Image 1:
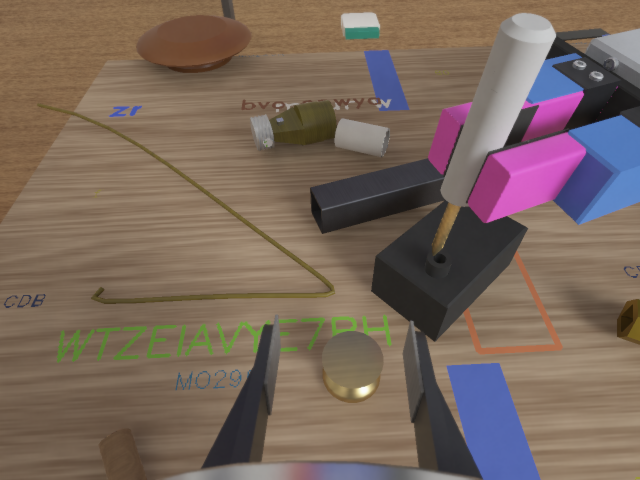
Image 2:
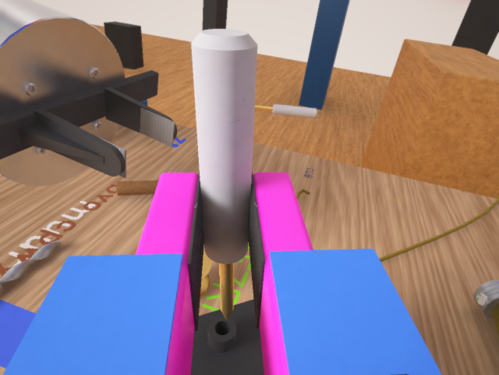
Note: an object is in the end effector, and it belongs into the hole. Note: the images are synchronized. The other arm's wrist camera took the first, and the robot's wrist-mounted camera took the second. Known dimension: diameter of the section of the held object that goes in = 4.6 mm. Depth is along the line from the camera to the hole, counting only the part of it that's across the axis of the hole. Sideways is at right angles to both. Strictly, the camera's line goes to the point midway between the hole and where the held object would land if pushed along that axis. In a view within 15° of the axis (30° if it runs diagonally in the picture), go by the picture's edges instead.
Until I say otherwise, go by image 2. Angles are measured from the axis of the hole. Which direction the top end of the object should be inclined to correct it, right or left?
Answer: It should be inclined to the right.
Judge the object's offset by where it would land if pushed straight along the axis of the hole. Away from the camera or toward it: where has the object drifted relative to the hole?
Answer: Away from it
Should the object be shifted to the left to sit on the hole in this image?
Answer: Yes
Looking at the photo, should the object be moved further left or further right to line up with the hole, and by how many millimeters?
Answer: Further left, 1 mm
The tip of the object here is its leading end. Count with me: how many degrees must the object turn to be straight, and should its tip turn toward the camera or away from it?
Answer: 2 degrees, toward the camera.
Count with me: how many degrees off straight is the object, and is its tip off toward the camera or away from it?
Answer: 2 degrees, away from the camera.
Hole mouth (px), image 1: (439, 258)
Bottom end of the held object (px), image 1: (433, 255)
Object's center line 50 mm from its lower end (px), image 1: (471, 165)
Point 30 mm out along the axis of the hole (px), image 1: (455, 206)
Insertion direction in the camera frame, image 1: [0.02, 0.67, 0.74]
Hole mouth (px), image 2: (222, 328)
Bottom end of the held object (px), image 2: (227, 319)
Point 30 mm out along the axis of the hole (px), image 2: (228, 271)
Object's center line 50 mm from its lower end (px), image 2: (226, 214)
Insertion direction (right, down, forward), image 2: [-0.11, 0.83, 0.54]
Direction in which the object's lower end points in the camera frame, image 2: [-0.04, 0.82, 0.57]
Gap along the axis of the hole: 1 mm
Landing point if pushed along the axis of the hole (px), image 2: (226, 321)
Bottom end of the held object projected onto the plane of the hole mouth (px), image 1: (432, 257)
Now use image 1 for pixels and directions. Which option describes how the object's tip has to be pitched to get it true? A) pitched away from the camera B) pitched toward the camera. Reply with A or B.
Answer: B
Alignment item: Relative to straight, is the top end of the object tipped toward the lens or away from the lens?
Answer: The top end is tipped 2° toward the lens.
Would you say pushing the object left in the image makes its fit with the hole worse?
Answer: Yes
